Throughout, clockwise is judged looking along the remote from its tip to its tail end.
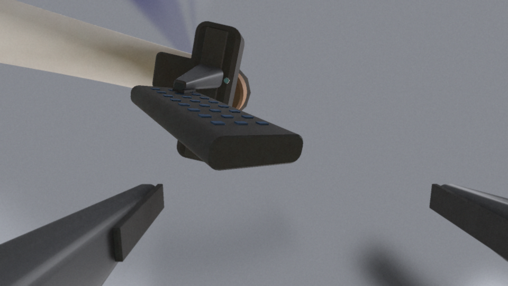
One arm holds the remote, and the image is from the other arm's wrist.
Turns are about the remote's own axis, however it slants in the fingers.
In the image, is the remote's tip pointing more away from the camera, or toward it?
Toward
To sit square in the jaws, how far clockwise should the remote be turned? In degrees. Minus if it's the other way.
5
